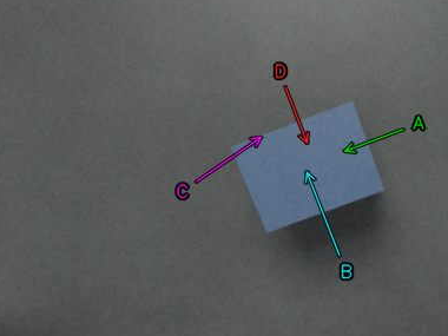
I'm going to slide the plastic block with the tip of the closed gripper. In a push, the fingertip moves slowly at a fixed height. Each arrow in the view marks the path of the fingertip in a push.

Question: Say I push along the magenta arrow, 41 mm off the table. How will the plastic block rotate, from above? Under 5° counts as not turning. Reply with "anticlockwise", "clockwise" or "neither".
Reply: clockwise
